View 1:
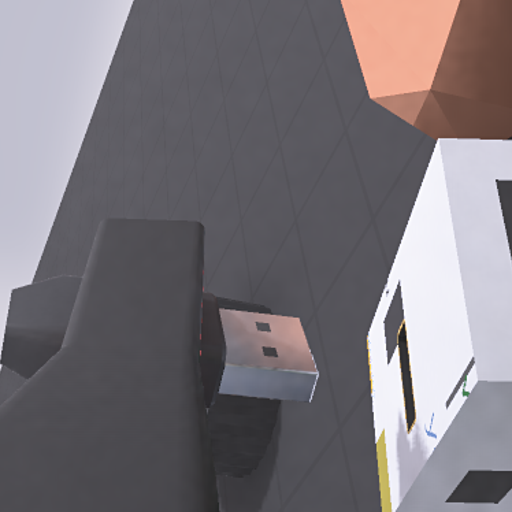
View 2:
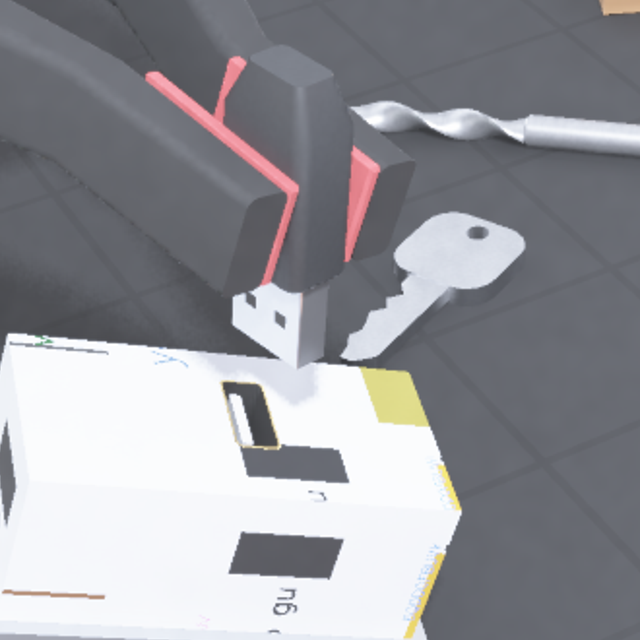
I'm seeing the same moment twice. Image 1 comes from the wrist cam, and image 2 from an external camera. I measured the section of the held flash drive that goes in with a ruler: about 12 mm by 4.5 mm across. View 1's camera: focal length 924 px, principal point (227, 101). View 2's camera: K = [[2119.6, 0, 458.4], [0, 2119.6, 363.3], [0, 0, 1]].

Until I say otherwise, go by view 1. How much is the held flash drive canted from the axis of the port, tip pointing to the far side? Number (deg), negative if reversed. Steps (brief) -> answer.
If it were straight, the held flash drive would be seen about 84° from end-on
It's seen about 72° from end-on
Its rear end leans 84 - 72 = 12° to the near side, so its tip points to the far side
Final answer: 12
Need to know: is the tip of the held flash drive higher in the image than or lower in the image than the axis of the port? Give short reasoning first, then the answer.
Tip at (305, 358), port at (406, 375)
Gap along the axis ≈ 12.8 mm
Pushed straight in, it lands at (404, 361)
Its miss has a component of 14.3 px toward the top of the picture
Scale that way ≈ 8.15 px/mm
Offset = 14.3 / 8.15 = 1.8 mm
Final answer: higher
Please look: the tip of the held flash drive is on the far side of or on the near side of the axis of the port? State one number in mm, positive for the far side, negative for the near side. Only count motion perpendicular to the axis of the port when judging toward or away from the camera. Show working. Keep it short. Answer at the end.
View 1: tip at (305, 358), port at (406, 375)
View 2: tip at (277, 341), port at (249, 414)
Let g be the gap along the axis, d the offset away from view 1's camera, and s the offset downward in view 1
s ≈ -1.8 mm
In view 1 it looks 12.7 mm out along the axis: 0.98 g + 0.21 d = 12.7
In view 2 it looks 0.6 mm across the axis (right is positive): 1.0 d + 0.04 s = 0.6
Solving: g = 12.8 mm, d = 0.7 mm
Final answer: 0.7
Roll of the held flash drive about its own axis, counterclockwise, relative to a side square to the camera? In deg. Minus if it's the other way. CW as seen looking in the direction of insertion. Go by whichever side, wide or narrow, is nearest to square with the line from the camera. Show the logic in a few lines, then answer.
Across its tip, its midline runs from (301, 373) to (309, 344)
Square to the camera, that would run from (303, 376) to (306, 340)
So it's rolled about 35° clockwise
Final answer: -35
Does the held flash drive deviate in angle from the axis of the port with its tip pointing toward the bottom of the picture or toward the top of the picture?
down
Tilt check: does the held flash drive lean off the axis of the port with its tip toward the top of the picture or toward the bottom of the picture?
down
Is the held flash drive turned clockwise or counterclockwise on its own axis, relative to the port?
counterclockwise
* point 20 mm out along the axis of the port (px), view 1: (249, 371)
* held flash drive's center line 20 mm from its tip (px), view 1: (151, 341)
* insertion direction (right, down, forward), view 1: [1.00, 0.03, 0.02]
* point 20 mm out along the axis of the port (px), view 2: (290, 284)
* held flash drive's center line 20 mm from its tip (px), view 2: (284, 201)
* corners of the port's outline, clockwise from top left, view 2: (221, 381), (260, 384), (279, 448), (238, 444)
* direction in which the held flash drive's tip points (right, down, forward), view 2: [-0.09, 0.80, 0.60]
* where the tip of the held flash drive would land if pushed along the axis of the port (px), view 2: (251, 423)
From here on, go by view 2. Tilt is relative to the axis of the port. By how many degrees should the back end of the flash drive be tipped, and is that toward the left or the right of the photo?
12°, toward the right.
